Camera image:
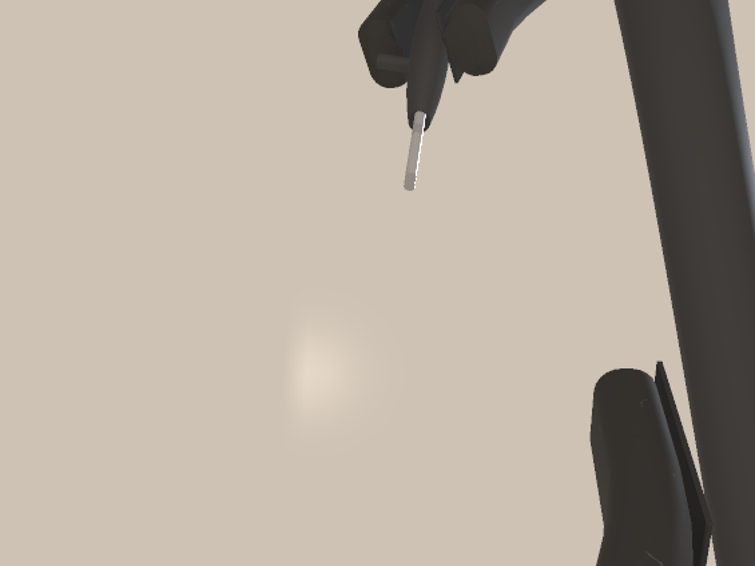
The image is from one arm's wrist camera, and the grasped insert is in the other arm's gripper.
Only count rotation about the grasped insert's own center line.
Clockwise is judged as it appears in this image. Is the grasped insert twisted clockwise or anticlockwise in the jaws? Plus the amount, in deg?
clockwise, 26 degrees
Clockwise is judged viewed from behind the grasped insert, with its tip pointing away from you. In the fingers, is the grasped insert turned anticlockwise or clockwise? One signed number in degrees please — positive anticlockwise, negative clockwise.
26
